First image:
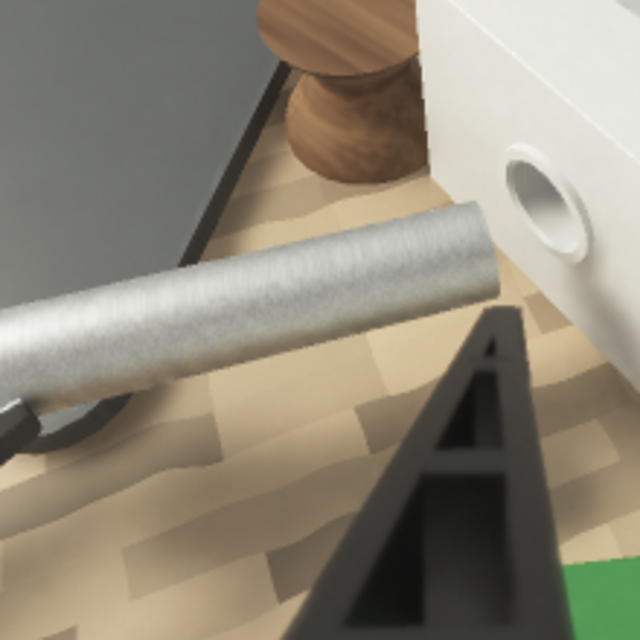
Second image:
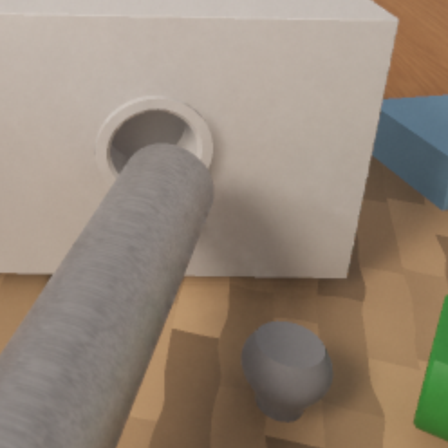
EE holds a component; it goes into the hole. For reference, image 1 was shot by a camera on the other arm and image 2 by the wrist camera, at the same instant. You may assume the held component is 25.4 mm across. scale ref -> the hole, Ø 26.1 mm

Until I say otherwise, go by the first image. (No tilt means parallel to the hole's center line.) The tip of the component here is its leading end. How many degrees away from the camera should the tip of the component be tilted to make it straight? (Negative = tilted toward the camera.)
9.7°
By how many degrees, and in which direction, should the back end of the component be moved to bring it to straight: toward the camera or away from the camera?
9.7°, toward the camera
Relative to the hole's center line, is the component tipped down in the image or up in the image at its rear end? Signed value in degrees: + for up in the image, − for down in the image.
+20.8
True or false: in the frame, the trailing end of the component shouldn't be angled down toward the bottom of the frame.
False
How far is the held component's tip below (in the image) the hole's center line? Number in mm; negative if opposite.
+0.9
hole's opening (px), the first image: [540, 206]
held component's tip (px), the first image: [485, 249]
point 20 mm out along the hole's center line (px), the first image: [481, 247]
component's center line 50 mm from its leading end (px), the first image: [286, 297]
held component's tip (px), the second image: [167, 185]
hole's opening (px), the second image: [154, 152]
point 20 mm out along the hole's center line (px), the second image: [164, 186]
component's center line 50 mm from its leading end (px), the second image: [113, 290]
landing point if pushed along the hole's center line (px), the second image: [157, 152]
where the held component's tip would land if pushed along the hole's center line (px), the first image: [543, 209]
